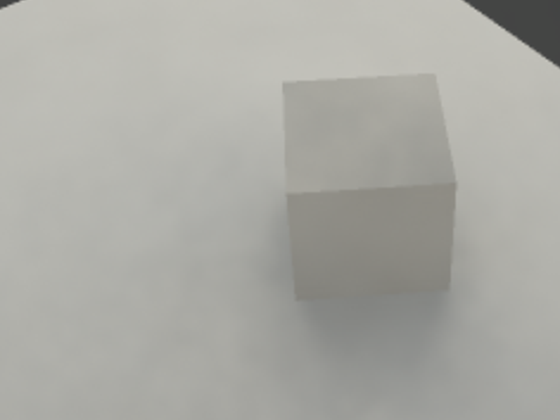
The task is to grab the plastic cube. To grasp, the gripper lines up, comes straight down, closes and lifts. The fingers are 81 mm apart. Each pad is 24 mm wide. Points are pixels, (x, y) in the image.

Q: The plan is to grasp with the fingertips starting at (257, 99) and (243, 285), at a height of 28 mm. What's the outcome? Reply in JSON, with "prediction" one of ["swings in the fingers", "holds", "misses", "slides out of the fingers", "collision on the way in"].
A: {"prediction": "slides out of the fingers"}
